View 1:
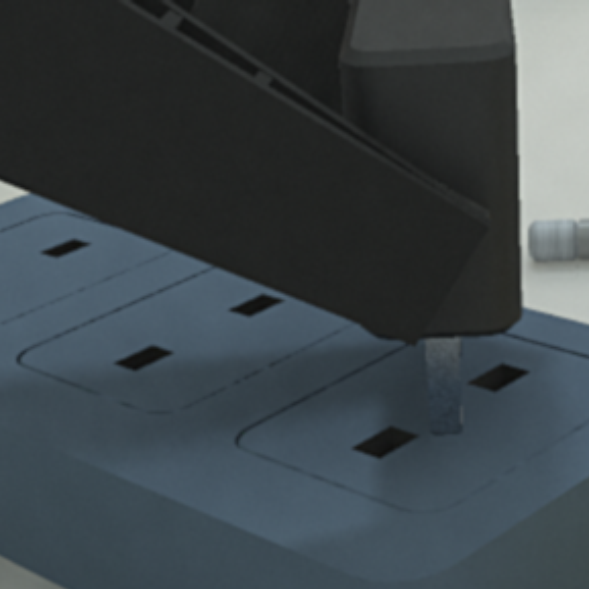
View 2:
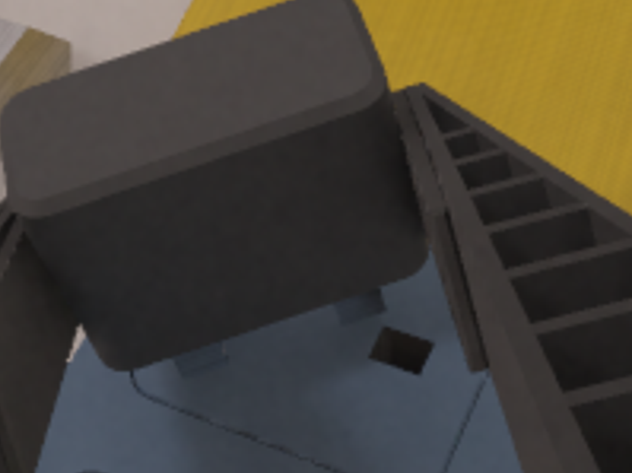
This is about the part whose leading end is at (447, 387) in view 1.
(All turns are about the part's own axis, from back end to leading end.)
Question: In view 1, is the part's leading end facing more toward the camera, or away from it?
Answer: away
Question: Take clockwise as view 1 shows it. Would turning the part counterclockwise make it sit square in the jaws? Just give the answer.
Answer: no
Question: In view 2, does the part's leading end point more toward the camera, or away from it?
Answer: away
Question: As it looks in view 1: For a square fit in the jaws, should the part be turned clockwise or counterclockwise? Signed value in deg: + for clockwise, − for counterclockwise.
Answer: 5.1
